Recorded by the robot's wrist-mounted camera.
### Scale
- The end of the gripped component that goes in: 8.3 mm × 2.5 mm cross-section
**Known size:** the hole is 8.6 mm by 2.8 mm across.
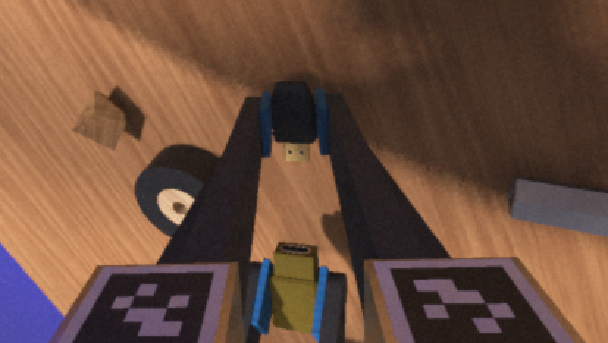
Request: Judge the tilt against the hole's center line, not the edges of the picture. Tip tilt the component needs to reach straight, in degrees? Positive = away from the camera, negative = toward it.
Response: -3°
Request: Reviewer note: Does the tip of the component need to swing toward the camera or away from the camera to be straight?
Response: The tip needs to swing 3° toward the camera.
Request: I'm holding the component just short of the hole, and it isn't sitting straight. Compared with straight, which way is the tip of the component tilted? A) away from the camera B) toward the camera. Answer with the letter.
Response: A
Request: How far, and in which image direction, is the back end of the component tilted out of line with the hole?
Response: 3° to the left
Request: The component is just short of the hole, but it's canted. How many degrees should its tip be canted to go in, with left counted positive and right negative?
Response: +3°
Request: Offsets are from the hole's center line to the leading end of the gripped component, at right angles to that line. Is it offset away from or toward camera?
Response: Away
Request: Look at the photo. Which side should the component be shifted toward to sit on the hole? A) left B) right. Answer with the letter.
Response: A
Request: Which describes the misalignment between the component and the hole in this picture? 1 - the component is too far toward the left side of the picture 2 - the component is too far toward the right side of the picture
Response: 2
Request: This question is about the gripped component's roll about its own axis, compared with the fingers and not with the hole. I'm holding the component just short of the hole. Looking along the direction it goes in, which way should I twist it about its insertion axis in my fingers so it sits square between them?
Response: Counterclockwise
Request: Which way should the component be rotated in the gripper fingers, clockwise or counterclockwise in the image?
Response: Counterclockwise
